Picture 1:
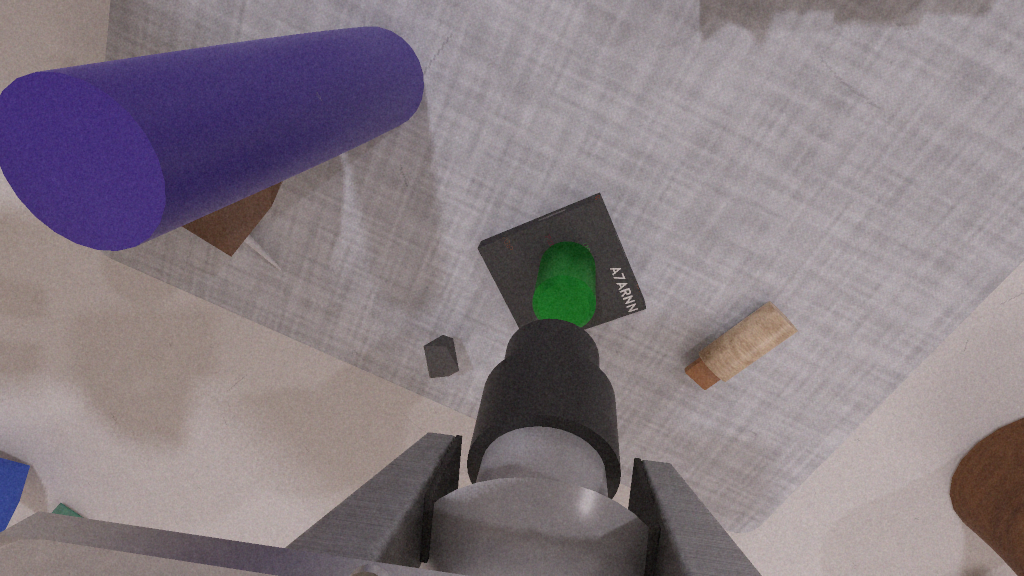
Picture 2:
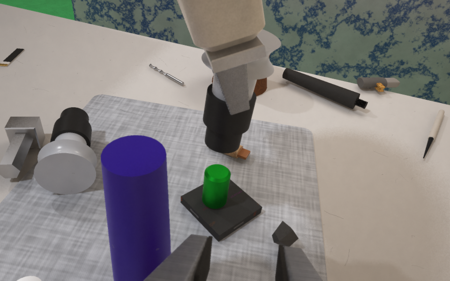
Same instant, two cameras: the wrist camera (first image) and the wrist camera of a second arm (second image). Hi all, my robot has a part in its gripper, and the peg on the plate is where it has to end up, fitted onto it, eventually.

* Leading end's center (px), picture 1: [552, 357]
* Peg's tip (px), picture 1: [563, 307]
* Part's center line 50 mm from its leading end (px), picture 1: [539, 515]
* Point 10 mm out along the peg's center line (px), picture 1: [562, 322]
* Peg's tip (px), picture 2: [217, 171]
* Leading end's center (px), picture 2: [222, 142]
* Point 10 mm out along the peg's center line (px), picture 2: [219, 161]
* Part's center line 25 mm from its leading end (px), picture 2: [228, 112]
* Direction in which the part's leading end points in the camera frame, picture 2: [-0.16, 0.80, 0.58]
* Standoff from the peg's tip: 29.5 mm
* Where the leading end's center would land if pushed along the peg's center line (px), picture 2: [218, 172]
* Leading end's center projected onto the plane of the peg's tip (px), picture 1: [558, 306]

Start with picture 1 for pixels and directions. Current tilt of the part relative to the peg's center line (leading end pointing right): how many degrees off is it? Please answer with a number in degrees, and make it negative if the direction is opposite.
-1

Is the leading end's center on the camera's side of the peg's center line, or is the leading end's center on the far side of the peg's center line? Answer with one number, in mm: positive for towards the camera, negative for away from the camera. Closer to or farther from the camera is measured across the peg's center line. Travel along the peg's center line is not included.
0.1

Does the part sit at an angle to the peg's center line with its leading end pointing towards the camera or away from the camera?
Towards

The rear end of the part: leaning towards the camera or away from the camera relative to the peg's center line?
Away

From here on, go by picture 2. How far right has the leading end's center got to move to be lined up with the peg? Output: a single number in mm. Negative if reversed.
-0.4
